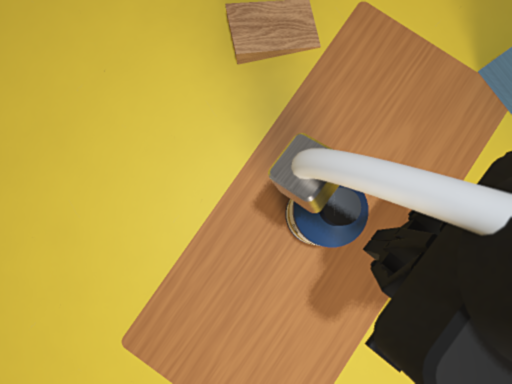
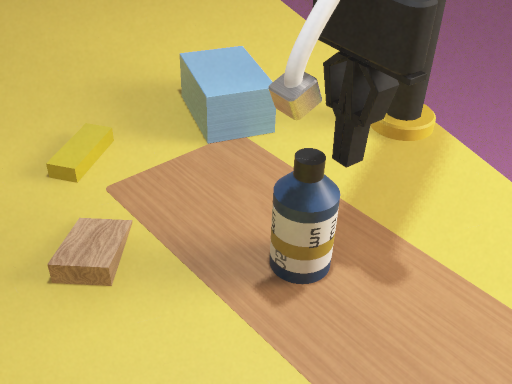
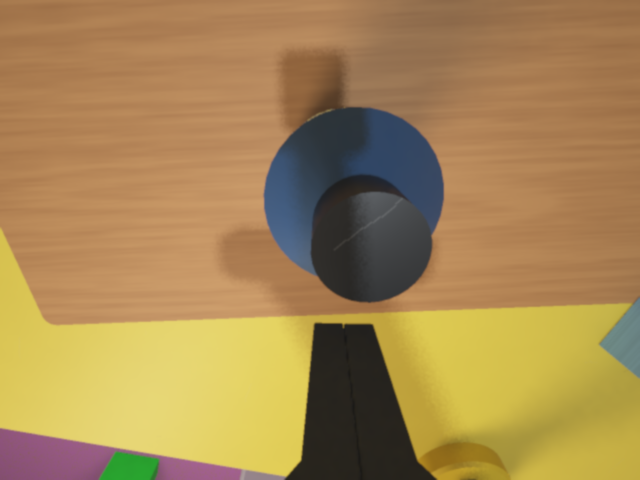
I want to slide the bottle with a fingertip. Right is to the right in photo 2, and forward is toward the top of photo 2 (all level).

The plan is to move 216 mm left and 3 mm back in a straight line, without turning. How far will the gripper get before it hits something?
About 27 mm
